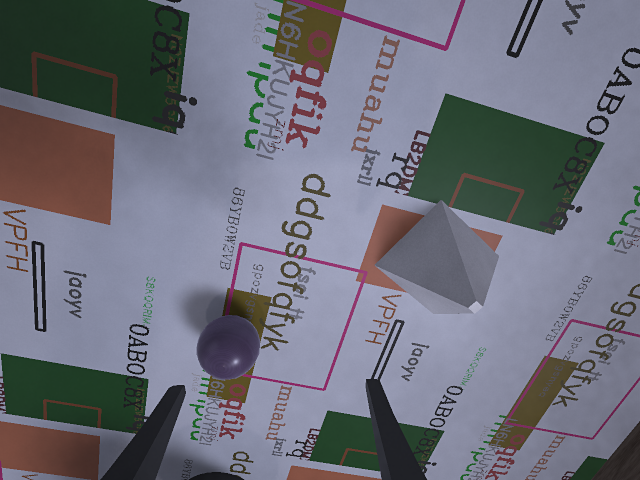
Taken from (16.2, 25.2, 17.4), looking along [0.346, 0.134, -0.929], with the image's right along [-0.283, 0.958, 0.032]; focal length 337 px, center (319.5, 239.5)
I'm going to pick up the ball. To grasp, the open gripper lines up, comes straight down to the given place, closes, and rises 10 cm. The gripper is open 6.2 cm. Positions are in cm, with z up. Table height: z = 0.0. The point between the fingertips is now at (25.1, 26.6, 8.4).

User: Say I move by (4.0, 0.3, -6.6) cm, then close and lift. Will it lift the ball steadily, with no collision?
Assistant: No

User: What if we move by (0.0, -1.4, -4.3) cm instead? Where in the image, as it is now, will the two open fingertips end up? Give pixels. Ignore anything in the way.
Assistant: (186, 308) and (322, 305)

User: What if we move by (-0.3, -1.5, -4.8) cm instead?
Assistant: (188, 297) and (321, 293)

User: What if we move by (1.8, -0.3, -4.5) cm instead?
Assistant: (205, 343) and (333, 339)

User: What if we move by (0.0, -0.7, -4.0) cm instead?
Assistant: (200, 316) and (337, 312)
